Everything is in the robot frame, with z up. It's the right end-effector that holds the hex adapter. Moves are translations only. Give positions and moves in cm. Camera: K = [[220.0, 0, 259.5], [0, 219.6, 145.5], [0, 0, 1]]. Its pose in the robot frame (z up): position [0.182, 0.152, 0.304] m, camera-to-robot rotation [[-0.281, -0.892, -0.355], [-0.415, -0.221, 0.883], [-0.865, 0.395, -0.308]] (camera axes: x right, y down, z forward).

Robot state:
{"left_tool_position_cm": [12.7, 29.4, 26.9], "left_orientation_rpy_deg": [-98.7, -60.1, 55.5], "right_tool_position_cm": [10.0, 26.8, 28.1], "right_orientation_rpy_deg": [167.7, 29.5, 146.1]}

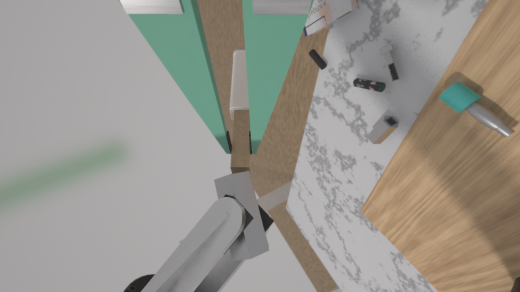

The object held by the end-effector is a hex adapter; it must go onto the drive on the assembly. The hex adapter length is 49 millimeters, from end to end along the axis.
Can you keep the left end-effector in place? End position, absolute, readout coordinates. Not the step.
[12.7, 29.4, 26.9]

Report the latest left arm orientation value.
[-98.7, -60.1, 55.5]
